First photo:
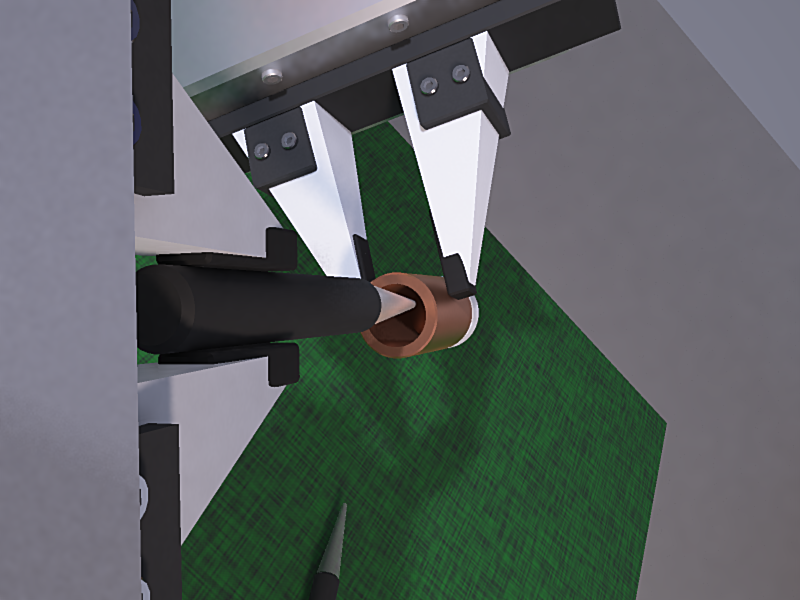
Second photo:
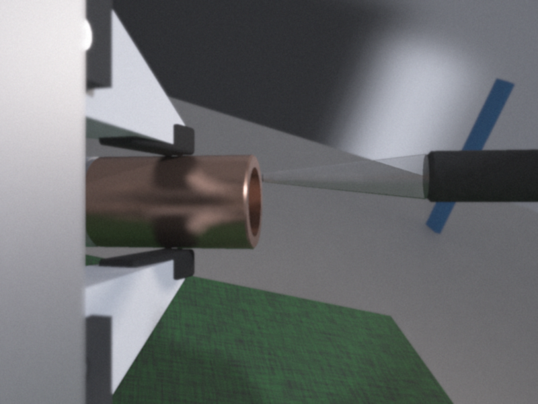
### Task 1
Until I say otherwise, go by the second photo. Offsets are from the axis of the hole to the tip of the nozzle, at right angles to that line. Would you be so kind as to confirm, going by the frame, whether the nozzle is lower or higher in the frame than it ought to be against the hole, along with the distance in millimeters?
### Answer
Higher, 5 mm

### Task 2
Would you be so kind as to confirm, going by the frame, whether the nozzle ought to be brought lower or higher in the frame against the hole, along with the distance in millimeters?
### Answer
Lower, 5 mm

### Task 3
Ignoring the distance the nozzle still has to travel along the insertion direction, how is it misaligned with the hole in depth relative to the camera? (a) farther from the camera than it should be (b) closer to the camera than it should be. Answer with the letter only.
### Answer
b

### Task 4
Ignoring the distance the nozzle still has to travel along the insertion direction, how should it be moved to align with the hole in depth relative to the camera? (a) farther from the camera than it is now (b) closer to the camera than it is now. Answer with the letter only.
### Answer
a
